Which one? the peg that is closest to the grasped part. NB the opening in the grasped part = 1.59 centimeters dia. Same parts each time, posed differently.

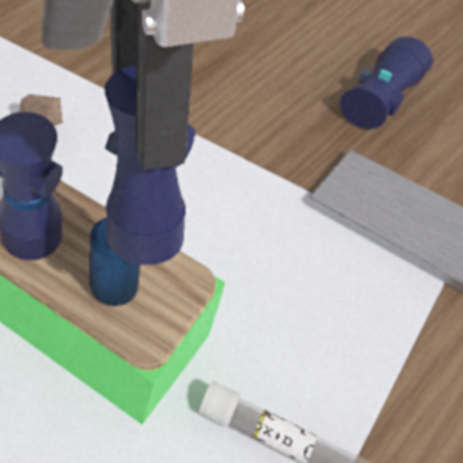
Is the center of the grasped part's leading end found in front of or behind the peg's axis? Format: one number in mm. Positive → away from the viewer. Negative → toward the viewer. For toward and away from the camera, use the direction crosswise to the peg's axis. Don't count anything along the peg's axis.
-7.4
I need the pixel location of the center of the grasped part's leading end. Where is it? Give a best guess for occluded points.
(145, 236)
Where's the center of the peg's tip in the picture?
(116, 234)

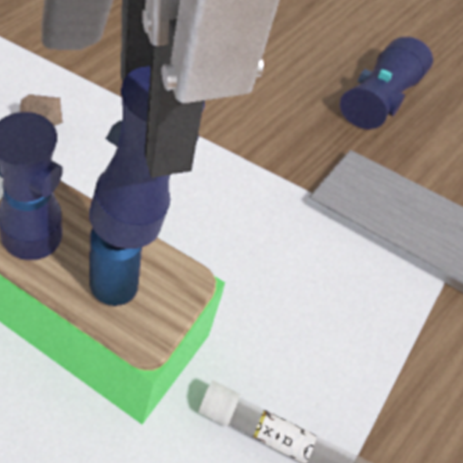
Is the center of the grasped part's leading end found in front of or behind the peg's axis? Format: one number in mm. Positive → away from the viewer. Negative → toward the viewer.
0.5
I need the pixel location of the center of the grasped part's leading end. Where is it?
(125, 218)
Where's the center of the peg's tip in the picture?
(116, 234)

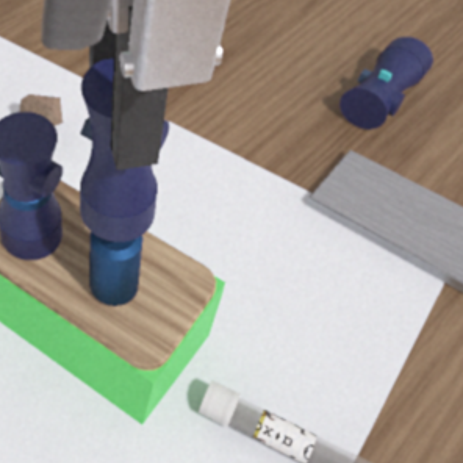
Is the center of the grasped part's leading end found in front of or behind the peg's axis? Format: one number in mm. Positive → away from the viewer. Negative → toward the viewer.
0.0
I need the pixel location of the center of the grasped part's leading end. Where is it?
(117, 210)
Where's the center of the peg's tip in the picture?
(116, 234)
